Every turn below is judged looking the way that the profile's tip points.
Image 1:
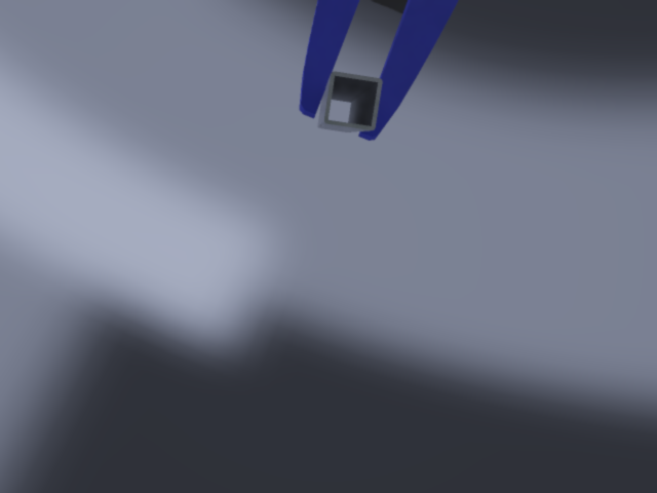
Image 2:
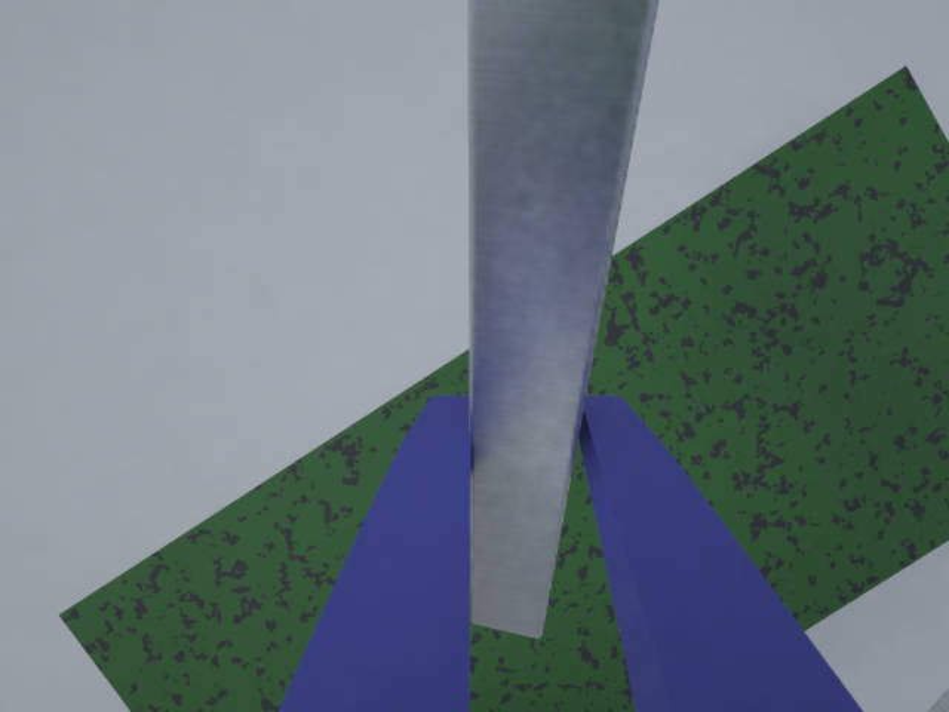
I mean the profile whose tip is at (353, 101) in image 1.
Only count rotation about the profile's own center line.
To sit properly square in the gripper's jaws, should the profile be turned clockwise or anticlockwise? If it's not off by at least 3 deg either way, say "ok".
anticlockwise

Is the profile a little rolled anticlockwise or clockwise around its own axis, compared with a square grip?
clockwise
